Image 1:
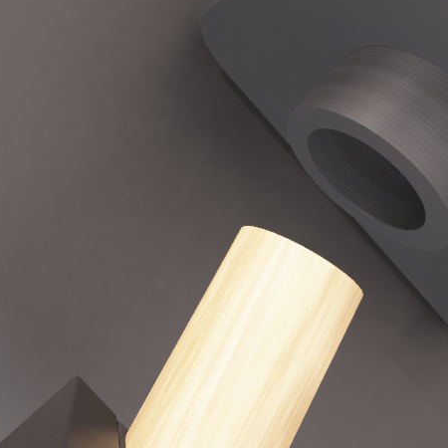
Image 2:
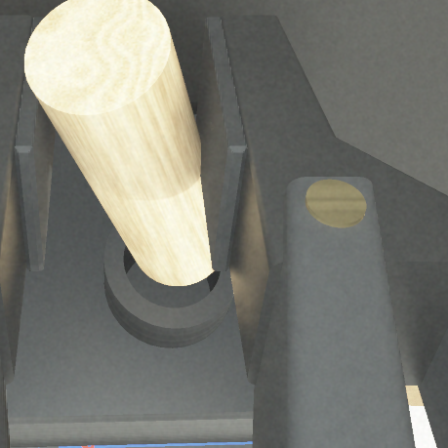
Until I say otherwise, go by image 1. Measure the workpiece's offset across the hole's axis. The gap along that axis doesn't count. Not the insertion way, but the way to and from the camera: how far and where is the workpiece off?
2 mm too close to the camera
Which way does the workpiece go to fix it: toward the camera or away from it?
Away from the camera, 2 mm.
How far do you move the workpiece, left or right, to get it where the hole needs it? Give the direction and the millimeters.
1 mm left
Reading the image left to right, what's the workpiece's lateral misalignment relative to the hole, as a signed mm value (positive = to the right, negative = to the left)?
+1 mm
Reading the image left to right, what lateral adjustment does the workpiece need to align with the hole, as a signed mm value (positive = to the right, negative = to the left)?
-1 mm
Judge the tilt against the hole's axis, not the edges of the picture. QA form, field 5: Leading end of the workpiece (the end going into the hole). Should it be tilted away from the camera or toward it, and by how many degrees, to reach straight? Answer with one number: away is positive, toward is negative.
4.0°
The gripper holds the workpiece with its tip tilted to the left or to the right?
The tip is tilted to the left.
